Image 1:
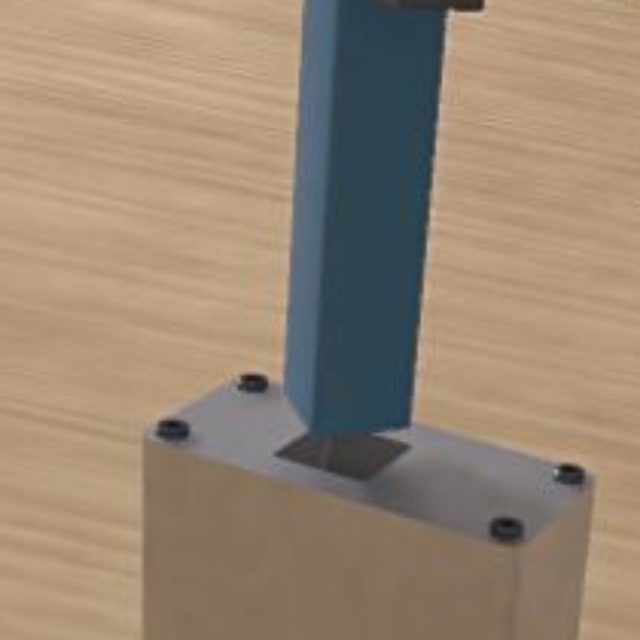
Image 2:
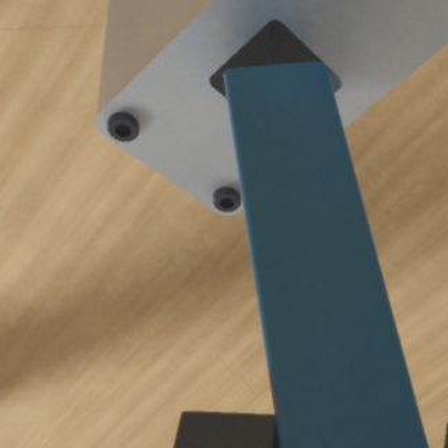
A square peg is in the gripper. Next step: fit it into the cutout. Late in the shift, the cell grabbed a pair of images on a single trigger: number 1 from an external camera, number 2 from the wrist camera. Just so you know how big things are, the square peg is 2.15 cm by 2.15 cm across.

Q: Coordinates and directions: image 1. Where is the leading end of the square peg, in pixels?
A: (346, 410)
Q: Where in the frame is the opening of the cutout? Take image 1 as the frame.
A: (344, 450)
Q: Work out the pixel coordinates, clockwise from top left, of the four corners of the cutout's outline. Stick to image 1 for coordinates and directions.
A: (270, 455), (325, 419), (415, 446), (364, 483)
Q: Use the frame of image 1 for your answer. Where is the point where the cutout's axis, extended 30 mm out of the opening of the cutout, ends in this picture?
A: (351, 318)
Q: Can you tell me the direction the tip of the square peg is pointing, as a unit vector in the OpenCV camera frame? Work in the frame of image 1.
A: [-0.17, 0.85, 0.49]
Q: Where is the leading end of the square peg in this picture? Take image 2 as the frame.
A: (279, 107)
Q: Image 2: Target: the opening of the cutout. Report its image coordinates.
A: (276, 82)
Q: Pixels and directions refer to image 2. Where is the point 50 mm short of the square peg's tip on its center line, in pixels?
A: (313, 274)
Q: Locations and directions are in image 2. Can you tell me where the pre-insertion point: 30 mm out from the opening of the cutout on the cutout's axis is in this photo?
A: (285, 170)
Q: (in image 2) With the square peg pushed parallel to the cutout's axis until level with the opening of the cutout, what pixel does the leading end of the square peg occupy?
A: (276, 82)
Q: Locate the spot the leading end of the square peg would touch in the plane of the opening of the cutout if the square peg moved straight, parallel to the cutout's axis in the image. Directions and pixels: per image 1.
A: (344, 450)
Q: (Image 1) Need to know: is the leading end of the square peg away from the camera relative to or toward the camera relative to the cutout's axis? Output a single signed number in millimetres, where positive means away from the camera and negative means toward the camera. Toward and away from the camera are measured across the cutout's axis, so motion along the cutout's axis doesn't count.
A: 0
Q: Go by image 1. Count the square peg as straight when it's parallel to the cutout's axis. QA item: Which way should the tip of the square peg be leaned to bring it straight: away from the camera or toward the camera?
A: The tip should be leaned 3.8° toward the camera.
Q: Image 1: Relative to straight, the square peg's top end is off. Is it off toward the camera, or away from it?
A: toward
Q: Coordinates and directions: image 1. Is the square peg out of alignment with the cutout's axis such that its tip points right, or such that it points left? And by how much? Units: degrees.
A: Left, 0.8°
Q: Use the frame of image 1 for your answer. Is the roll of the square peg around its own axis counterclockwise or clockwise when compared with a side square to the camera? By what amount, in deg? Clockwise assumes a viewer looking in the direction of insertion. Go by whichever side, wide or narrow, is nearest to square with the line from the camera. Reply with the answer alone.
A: Counterclockwise, 20.5°
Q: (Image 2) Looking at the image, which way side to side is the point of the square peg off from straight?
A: Left
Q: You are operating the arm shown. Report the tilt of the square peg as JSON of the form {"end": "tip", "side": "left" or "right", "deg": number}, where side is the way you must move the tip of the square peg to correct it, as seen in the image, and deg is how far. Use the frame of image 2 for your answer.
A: {"end": "tip", "side": "right", "deg": 3.8}
